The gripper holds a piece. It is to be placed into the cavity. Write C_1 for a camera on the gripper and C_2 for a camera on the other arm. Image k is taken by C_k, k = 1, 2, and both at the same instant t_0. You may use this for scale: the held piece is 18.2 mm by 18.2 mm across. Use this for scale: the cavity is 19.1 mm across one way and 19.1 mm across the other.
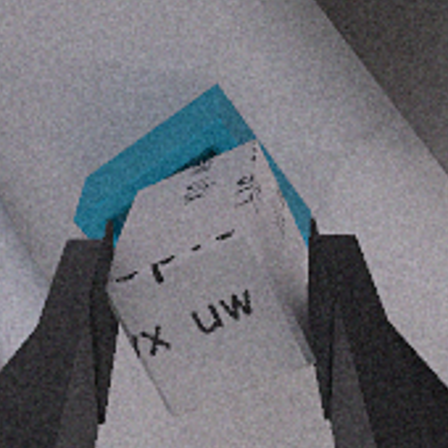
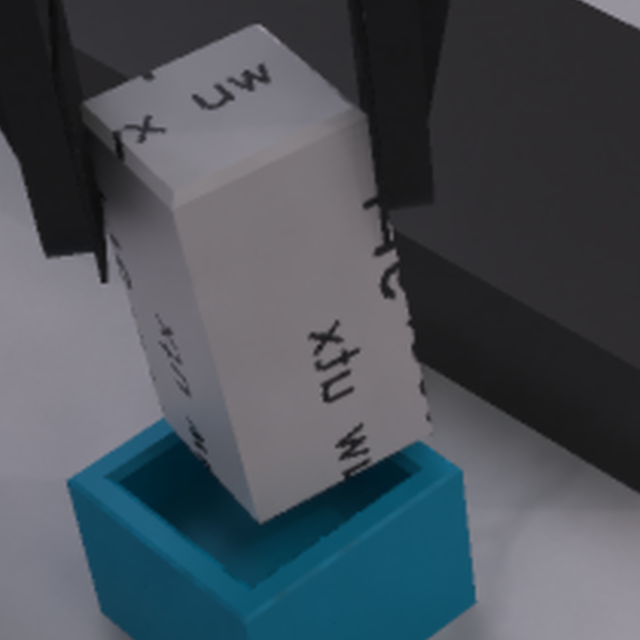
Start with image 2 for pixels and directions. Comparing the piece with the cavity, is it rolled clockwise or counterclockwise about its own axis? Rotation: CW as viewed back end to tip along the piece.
Clockwise

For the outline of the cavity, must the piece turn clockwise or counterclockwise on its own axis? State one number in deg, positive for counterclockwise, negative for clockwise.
+10.5

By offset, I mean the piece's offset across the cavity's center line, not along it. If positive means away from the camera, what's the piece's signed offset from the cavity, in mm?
+3.2 mm

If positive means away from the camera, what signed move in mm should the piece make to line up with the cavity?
-3.2 mm

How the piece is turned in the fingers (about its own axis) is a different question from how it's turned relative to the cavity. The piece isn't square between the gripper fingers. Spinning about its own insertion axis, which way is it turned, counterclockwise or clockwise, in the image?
counterclockwise

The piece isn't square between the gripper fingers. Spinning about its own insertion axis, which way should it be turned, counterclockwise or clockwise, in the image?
clockwise

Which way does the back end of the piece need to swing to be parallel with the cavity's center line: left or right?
Right

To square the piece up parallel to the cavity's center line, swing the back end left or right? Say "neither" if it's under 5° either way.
neither

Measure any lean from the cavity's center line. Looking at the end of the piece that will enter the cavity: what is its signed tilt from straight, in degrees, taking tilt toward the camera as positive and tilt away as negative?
3.0°
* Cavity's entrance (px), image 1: (198, 239)
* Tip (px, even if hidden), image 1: (224, 220)
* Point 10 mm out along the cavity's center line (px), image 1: (198, 268)
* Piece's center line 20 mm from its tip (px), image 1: (216, 273)
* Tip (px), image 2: (299, 432)
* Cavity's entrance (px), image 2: (263, 472)
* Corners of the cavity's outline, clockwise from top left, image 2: (115, 476), (275, 371), (410, 468), (249, 581)
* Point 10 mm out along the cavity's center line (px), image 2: (248, 392)
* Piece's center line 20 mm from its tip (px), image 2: (255, 261)
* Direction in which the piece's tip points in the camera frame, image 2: [0.12, 0.70, 0.70]
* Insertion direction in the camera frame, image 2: [0.04, 0.68, 0.74]
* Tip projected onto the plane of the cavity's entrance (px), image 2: (300, 441)
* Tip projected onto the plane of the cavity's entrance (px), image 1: (224, 217)
